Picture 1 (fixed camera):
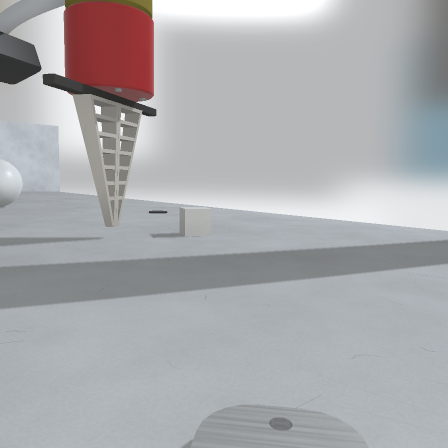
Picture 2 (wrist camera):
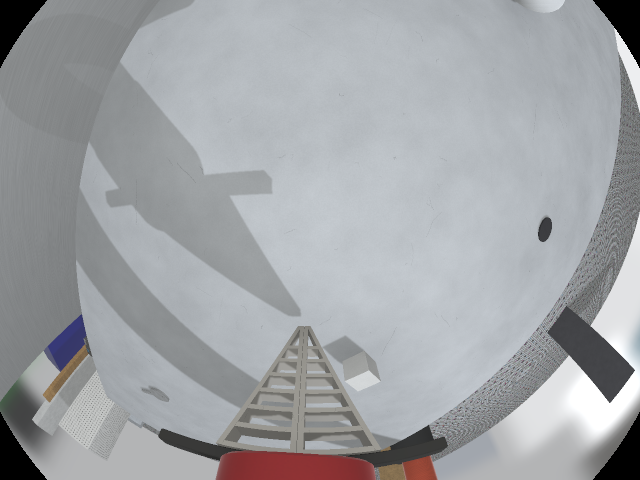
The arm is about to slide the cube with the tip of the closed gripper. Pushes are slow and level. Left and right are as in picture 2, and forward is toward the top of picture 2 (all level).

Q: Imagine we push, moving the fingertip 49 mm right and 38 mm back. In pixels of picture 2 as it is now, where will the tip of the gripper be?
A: (367, 360)

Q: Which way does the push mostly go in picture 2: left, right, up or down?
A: right

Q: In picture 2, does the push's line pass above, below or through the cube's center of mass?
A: Above it

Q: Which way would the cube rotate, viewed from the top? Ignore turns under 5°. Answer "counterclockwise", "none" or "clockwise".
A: clockwise

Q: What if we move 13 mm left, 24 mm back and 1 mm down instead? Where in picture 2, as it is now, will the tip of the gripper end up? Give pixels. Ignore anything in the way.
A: (288, 350)
